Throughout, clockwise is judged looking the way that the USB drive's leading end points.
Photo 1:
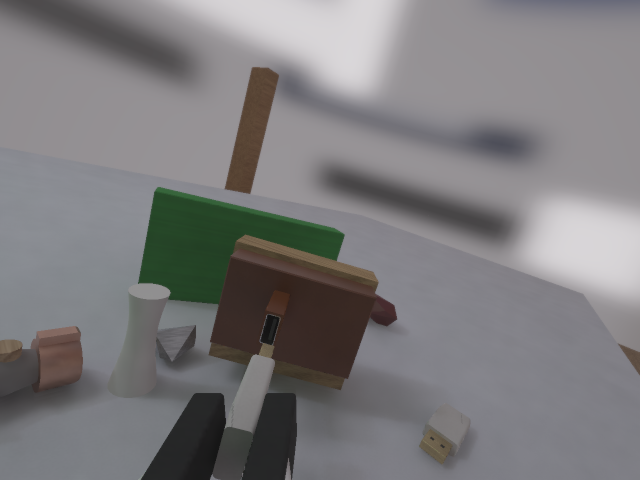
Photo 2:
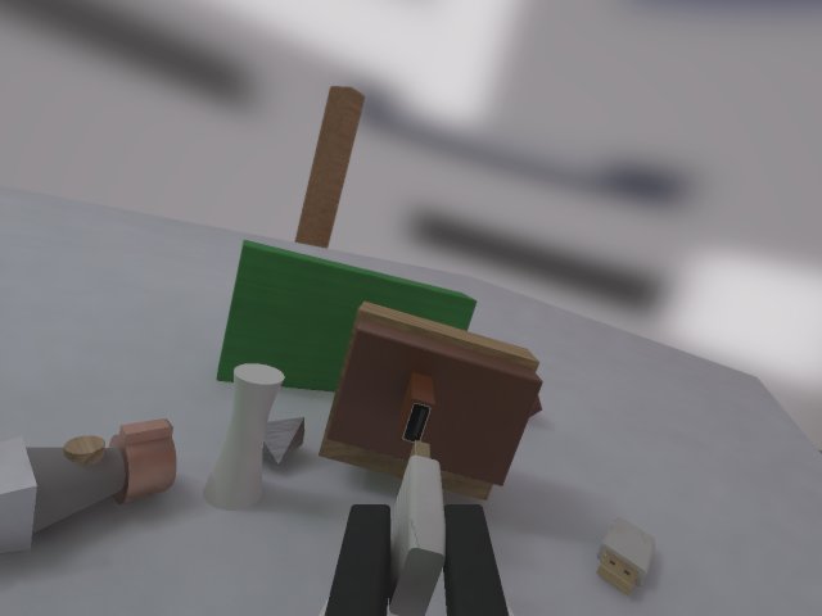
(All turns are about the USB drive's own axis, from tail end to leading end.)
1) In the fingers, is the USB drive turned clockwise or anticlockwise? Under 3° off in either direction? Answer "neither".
Clockwise
